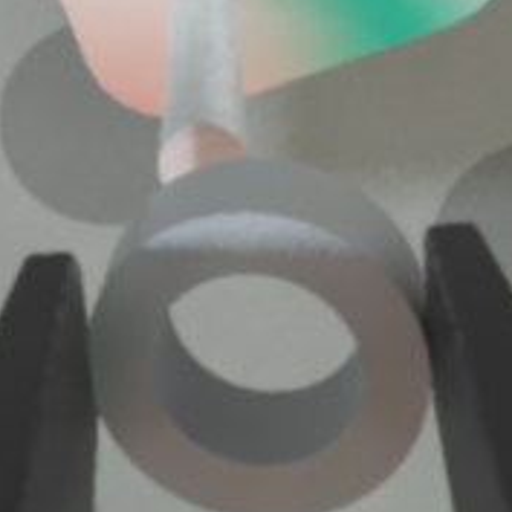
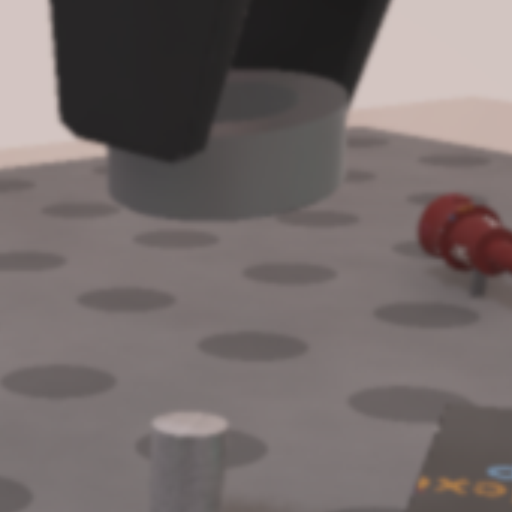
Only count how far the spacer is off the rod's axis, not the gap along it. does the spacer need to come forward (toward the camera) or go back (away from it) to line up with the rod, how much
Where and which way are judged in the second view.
forward, 3.8 mm

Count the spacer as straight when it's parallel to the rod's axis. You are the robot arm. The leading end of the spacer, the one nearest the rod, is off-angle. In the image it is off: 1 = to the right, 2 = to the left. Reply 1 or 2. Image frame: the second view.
1

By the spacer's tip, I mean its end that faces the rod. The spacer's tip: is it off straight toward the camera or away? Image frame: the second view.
Away, by 7°.

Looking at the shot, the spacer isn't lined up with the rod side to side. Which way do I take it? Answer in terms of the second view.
Left

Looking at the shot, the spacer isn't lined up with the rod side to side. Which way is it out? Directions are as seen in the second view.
Right

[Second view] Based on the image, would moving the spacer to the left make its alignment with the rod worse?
No
